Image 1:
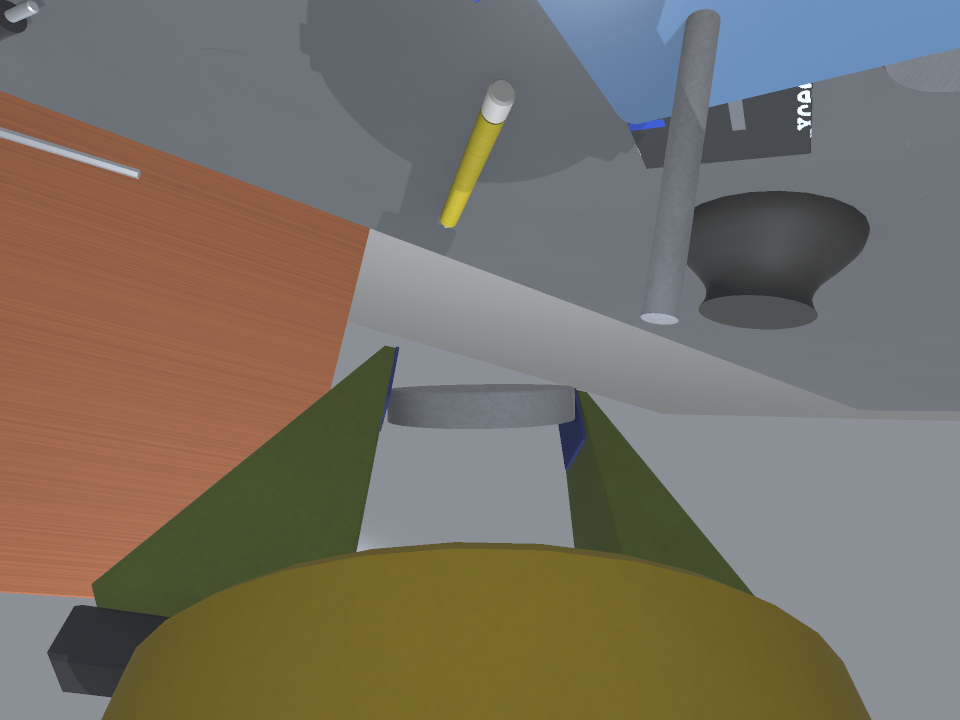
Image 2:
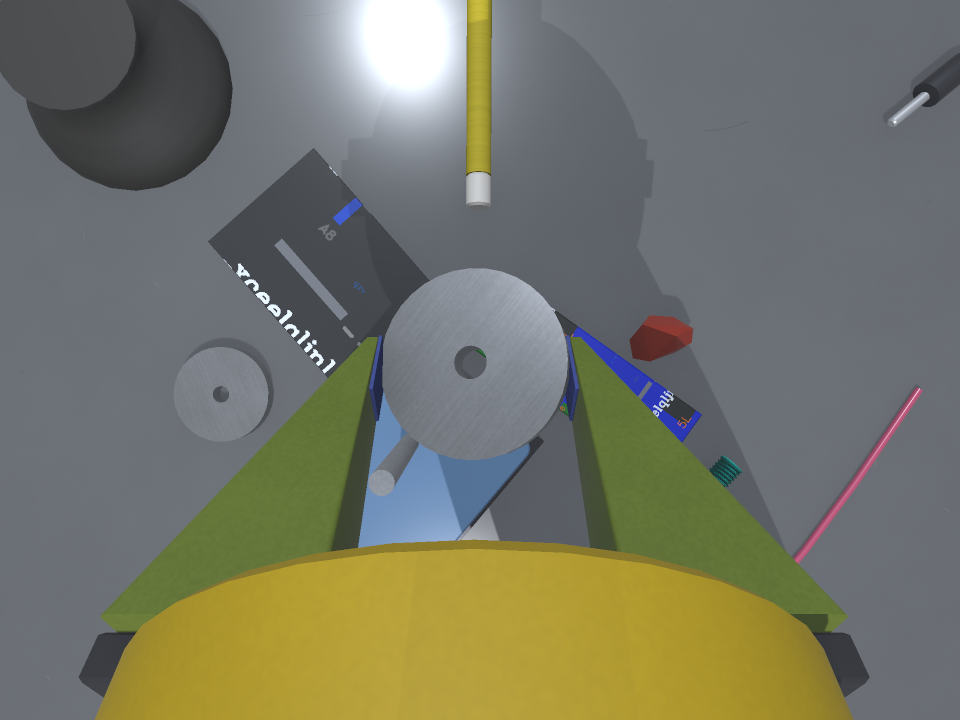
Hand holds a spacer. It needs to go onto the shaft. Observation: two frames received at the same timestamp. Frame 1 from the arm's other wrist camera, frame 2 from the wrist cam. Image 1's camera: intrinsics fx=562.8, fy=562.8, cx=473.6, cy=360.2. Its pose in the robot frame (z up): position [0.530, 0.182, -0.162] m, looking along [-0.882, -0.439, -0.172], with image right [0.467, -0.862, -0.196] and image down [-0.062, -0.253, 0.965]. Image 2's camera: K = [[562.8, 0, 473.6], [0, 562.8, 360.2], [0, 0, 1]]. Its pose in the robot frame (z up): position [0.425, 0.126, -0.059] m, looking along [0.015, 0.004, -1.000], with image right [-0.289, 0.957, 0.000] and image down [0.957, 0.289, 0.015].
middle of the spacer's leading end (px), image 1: (480, 387)
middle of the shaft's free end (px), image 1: (659, 319)
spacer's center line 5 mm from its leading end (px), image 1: (480, 411)
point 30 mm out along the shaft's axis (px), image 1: (633, 496)
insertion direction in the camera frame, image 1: [0.20, -0.97, 0.17]
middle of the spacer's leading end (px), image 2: (477, 365)
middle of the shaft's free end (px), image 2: (381, 482)
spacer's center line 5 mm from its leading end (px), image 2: (471, 363)
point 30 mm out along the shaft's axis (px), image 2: (354, 521)
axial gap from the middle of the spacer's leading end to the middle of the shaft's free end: 15 mm
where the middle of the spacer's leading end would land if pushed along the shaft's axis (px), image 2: (477, 364)
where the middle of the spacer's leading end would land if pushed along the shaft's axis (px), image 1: (493, 320)
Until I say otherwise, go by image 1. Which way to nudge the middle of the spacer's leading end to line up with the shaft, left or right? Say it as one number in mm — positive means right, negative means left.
+30
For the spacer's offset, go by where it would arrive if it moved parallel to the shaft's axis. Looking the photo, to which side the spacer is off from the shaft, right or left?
Left
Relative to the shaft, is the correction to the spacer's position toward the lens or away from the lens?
Toward the lens
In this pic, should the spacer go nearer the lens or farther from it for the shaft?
Nearer
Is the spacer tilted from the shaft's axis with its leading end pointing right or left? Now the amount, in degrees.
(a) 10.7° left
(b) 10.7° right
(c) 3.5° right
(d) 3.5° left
a
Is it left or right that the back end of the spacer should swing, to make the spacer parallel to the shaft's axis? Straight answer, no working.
left
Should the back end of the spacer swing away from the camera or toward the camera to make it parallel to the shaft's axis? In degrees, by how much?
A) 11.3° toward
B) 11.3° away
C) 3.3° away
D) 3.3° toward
A
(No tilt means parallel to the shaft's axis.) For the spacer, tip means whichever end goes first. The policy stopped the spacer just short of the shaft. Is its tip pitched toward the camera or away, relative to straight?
Its tip is pitched toward the camera.
